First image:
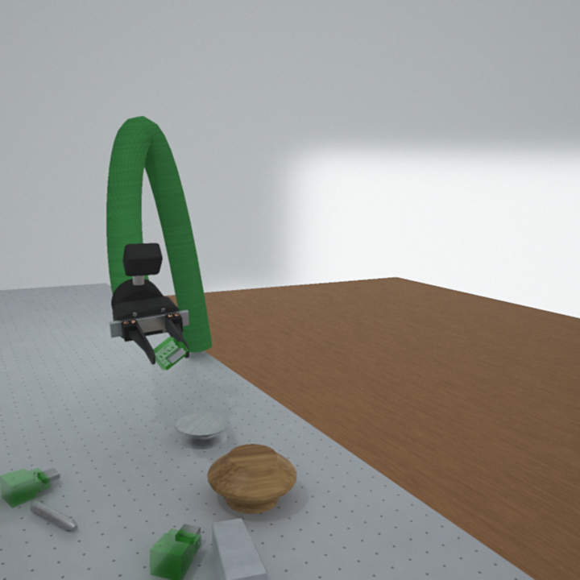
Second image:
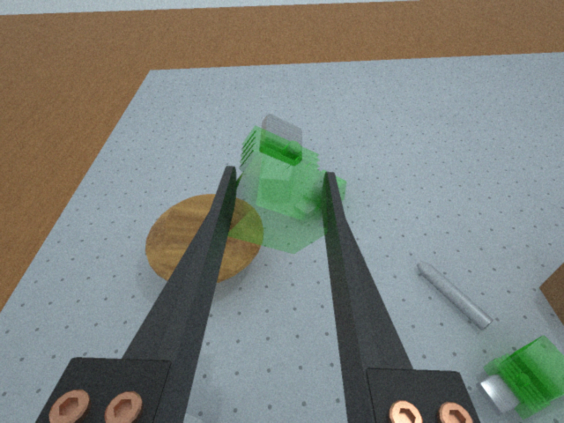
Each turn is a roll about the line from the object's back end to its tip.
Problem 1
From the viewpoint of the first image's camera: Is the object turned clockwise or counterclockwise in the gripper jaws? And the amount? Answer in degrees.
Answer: Counterclockwise, 28 degrees
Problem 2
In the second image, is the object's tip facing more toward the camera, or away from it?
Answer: Away
